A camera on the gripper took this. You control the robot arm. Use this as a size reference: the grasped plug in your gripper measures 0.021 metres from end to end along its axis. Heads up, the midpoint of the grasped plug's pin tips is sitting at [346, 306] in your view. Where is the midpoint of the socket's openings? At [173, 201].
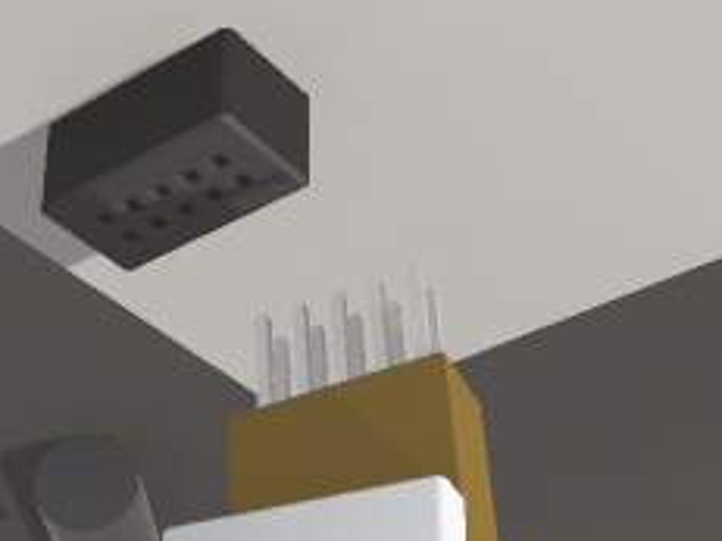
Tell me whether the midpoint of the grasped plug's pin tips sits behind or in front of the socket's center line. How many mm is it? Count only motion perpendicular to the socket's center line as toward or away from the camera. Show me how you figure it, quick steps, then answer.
Tip at [346, 306], socket at [173, 201]
Gap along the axis ≈ 12.0 mm
Pushed straight in, it lands at [343, 153]
Its miss has a component of 52.2 px toward the viewer
Scale that way ≈ 9.55 px/mm
Offset = 52.2 / 9.55 = 5.5 mm
Final answer: 5.5 mm in front
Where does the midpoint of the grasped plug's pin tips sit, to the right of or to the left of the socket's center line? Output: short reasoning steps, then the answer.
Tip at [346, 306], socket at [173, 201]
Gap along the axis ≈ 12.0 mm
Pushed straight in, it lands at [343, 153]
Its miss has a component of 169.6 px to the right
Scale that way ≈ 15.11 px/mm
Offset = 169.6 / 15.11 = 11.2 mm
Final answer: Right
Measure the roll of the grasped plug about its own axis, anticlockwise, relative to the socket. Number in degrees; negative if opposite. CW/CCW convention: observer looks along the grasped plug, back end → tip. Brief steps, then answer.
Across its tip, its midline runs from [266, 332] to [428, 279]
Matched to the socket, that would run from [276, 342] to [418, 269]
So it's rolled about 13° clockwise
Final answer: -13
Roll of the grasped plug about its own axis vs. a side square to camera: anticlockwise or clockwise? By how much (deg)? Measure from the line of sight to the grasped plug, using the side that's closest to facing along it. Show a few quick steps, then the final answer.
Across its tip, its midline runs from [266, 332] to [428, 279]
Square to the camera, that would run from [257, 313] to [434, 299]
So it's rolled about 21° anticlockwise
Final answer: 21° anticlockwise
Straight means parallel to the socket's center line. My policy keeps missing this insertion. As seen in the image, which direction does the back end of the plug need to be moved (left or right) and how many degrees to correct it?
Left, 3 degrees
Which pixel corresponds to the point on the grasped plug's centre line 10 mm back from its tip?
[356, 440]
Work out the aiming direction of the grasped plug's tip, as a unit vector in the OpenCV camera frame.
[-0.06, -0.84, 0.54]
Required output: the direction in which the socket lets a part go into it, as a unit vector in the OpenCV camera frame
[-0.01, -0.88, 0.48]
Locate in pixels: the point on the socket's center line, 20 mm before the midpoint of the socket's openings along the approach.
[161, 460]
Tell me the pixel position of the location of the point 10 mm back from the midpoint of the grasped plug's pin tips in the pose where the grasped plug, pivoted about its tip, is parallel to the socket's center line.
[348, 447]
